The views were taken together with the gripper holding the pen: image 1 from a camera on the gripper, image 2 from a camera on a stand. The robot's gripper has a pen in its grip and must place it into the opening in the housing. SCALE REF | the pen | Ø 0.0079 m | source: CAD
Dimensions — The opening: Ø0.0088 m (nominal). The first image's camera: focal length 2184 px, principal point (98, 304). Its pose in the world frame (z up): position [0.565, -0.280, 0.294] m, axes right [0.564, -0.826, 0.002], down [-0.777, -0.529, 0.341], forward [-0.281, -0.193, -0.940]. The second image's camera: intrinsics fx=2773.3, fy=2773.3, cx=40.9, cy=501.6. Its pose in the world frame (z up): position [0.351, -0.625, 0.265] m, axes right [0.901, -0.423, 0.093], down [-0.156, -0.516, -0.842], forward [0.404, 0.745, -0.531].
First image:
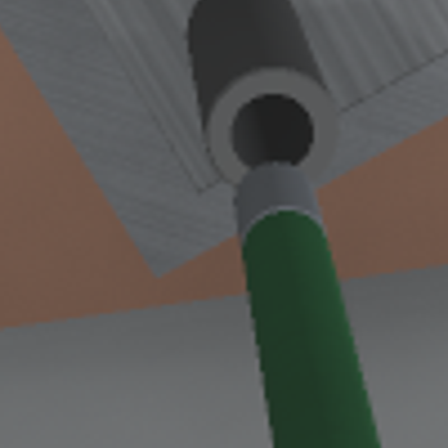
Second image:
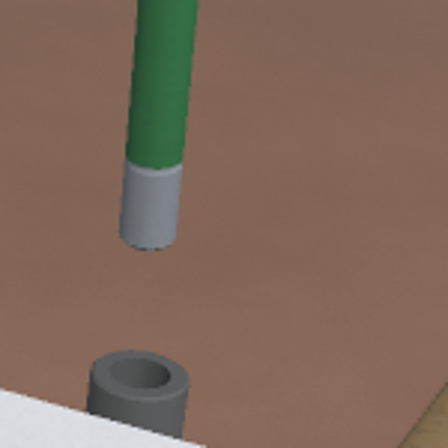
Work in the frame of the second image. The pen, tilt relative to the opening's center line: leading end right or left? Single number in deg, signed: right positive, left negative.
2
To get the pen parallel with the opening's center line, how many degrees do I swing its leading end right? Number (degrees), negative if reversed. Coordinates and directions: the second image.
-2
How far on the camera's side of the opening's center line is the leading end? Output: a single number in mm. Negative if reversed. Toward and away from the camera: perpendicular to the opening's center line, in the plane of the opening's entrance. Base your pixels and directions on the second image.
-0.1
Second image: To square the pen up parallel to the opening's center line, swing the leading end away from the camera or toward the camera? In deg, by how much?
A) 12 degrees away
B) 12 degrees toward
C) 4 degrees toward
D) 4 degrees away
C
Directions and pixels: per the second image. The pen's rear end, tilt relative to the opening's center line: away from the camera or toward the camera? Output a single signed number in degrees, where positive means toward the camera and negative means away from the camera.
4
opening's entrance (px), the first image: (272, 134)
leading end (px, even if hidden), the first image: (274, 197)
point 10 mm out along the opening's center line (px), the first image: (279, 160)
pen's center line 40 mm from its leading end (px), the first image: (313, 382)
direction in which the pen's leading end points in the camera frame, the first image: [0.00, -0.41, 0.91]
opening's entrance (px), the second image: (140, 373)
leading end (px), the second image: (146, 240)
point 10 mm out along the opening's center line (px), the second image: (148, 311)
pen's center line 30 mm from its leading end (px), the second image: (164, 42)
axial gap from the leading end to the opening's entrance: 20.8 mm
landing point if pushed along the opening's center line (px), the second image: (130, 371)
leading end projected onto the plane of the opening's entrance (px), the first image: (258, 138)
